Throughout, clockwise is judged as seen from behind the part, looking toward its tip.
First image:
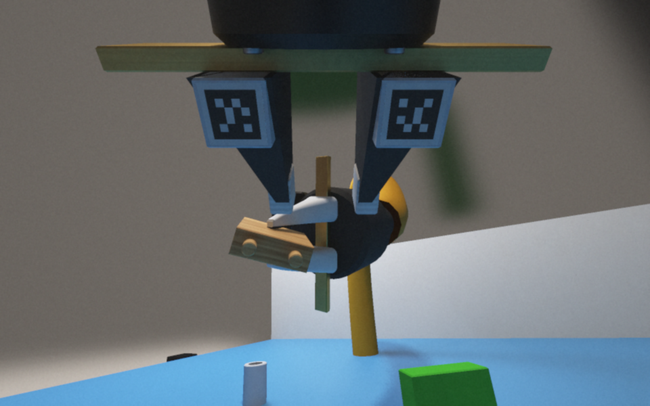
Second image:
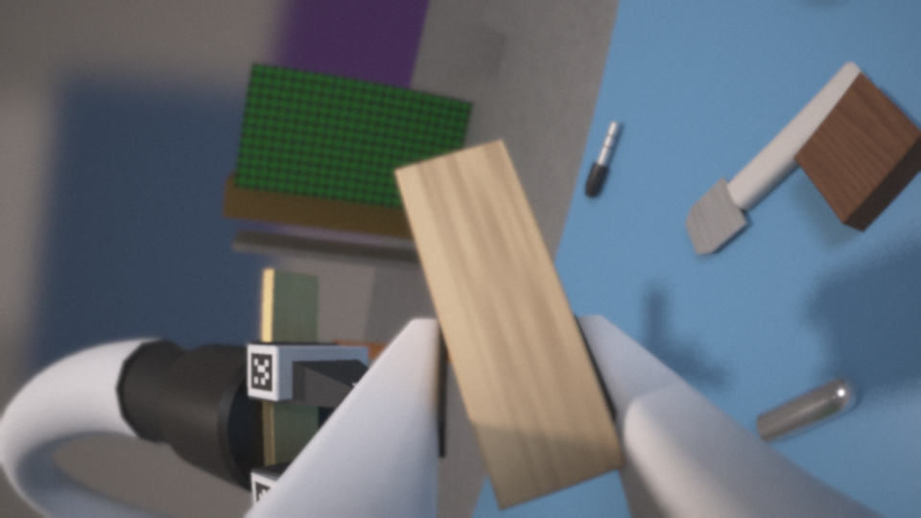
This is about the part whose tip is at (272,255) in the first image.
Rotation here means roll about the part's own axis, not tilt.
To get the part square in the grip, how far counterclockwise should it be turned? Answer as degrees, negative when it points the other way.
-16
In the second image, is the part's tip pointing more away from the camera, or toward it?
away
